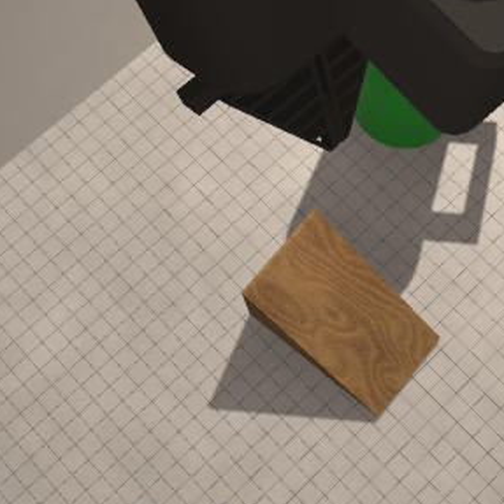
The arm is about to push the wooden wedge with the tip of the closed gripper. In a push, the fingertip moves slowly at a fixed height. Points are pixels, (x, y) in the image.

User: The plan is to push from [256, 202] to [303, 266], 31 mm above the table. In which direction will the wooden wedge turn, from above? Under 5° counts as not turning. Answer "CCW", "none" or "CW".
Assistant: none
